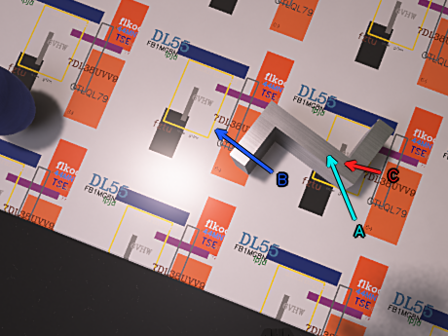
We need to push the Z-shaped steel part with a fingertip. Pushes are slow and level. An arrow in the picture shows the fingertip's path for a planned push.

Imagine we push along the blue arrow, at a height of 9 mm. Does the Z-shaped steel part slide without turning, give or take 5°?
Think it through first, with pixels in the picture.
The push goes from (271, 171) to (217, 130).
In the picture, it goes mostly left.
The center of mass is at (309, 149).
The push's line passes below the center of mass.
Pushing left, below the center of mass, turns it clockwise.
Answer: No
